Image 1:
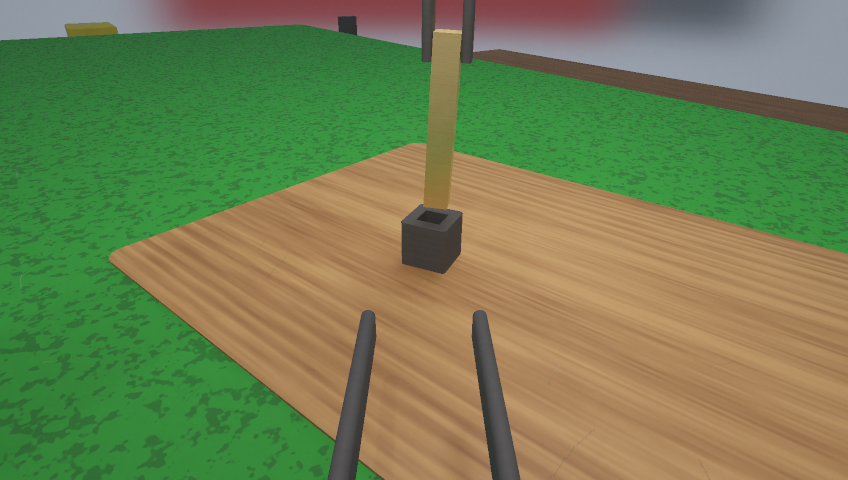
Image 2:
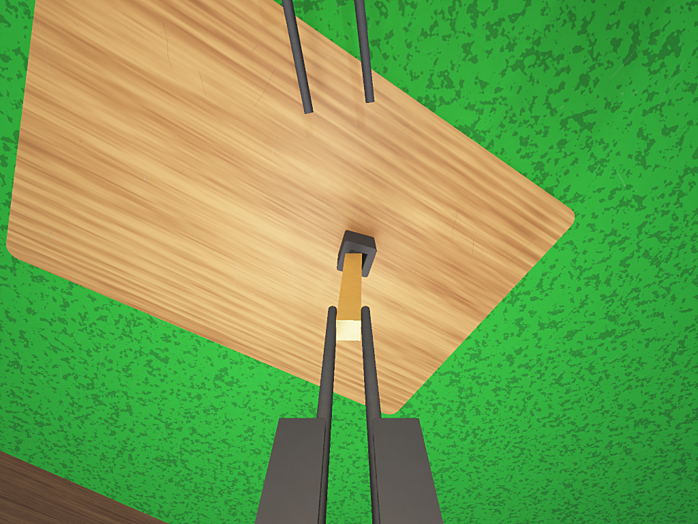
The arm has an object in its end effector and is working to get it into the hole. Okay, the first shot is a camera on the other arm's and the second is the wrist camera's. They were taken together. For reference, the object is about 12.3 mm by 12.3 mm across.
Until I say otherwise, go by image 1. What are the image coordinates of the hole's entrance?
(432, 216)

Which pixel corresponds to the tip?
(436, 203)

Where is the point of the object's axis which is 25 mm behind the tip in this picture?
(439, 157)

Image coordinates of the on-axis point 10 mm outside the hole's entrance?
(432, 199)

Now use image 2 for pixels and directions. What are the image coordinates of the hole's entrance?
(356, 260)

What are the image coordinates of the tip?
(353, 261)

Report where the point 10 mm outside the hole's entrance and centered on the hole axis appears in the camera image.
(356, 265)

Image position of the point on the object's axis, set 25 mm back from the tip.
(352, 276)

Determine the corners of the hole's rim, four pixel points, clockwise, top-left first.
(350, 250), (367, 254), (362, 269), (345, 265)

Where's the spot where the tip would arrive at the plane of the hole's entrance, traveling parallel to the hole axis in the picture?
(353, 255)

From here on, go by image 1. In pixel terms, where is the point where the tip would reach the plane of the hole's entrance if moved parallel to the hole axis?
(436, 219)

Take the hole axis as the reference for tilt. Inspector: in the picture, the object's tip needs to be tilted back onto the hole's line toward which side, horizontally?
Right

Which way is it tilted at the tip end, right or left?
left

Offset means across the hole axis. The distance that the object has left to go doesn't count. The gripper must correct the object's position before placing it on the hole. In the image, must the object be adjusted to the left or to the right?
To the left

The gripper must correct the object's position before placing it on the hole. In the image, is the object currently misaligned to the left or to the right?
To the right

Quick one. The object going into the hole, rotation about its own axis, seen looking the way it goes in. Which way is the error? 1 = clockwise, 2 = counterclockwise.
2

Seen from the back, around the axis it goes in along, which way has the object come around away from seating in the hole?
Counterclockwise

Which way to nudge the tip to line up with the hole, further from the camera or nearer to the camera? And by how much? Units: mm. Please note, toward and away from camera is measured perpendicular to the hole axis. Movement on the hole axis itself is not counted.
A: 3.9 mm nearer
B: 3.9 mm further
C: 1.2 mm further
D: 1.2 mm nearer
B

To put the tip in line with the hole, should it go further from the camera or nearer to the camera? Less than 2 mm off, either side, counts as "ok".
Further

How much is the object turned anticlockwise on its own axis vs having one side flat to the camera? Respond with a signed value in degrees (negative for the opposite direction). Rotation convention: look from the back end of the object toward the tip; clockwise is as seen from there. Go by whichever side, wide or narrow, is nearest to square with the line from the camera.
-6

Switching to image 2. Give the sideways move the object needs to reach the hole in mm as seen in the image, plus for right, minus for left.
+2.3 mm

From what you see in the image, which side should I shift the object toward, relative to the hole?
The right
